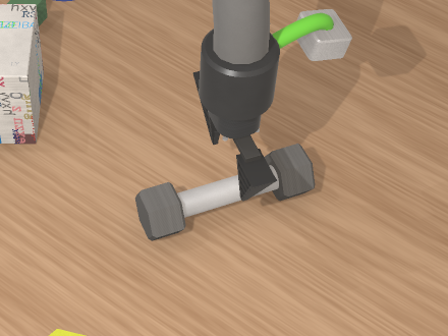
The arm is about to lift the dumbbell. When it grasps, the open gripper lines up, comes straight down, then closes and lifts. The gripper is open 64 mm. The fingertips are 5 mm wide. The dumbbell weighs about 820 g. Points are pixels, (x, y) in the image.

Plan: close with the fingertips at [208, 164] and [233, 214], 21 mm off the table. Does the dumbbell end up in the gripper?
Yes
